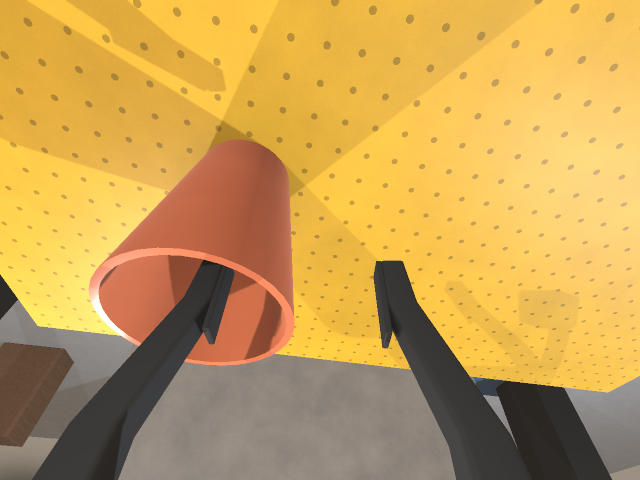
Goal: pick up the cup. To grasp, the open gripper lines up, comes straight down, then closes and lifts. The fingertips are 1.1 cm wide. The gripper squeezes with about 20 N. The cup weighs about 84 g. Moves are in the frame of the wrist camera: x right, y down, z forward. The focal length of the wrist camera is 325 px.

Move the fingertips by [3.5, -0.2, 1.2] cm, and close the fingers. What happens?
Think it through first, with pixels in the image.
Open fingertips: [311, 259] and [443, 262]
Their height above the table: 7.7 cm
Way in: a finger hits the cup at [294, 316].
Answer: A finger hits the cup on the way in.

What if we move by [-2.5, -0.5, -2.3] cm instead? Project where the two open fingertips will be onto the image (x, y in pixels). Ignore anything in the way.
[151, 257] and [319, 260]

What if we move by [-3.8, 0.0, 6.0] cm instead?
[198, 258] and [298, 260]

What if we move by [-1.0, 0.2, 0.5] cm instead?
[215, 269] and [351, 272]

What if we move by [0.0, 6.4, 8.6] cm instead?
[264, 346] and [354, 348]
